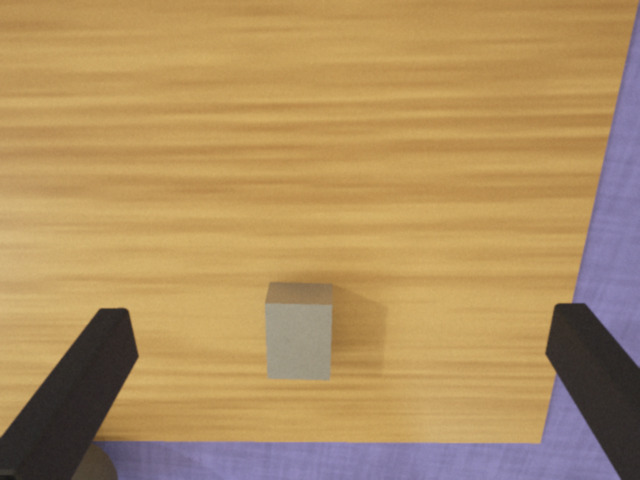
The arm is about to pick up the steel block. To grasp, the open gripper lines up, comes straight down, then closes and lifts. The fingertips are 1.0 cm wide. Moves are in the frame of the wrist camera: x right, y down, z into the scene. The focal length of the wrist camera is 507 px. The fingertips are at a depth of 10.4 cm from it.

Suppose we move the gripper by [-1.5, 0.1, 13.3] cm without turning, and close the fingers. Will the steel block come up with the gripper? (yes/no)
yes
